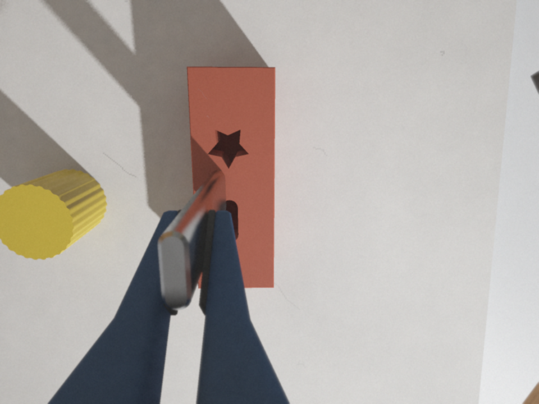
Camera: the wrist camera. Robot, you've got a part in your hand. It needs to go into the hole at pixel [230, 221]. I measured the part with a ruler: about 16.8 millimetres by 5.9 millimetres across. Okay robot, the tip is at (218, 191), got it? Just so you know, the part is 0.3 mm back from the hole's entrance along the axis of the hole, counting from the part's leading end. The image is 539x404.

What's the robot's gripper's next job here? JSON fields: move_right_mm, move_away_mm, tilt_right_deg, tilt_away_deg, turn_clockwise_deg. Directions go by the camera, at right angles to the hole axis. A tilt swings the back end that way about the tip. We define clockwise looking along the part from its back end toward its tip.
{"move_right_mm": 7.7, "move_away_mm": 10.0, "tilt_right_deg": 1, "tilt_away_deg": 0, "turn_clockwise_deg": 0}

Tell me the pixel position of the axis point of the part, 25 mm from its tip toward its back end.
(208, 209)

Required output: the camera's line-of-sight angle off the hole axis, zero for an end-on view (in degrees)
19

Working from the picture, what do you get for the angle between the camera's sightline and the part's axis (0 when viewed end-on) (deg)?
15

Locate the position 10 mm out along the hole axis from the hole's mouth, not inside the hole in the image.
(228, 230)

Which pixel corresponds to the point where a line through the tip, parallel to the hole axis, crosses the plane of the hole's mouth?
(218, 191)
